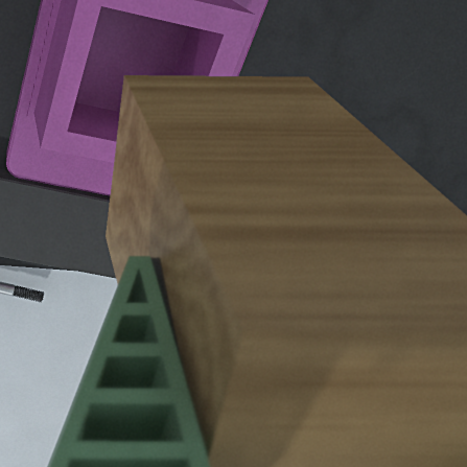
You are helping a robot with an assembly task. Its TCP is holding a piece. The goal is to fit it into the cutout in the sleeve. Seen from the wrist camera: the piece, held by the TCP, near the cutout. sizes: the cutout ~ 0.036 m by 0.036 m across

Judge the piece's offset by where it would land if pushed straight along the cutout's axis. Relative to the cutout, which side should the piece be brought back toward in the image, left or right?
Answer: Right
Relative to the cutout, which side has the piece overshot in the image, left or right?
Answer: Left
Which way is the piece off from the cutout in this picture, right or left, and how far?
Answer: Left, 1.2 mm
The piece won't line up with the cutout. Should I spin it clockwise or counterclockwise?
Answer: Spin it 11° clockwise.
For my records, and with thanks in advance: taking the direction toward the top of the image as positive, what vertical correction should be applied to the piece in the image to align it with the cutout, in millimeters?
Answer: -3.0 mm
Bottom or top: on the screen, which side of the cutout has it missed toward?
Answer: top
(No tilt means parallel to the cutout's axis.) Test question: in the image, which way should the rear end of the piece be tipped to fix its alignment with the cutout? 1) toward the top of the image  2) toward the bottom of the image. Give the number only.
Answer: 1
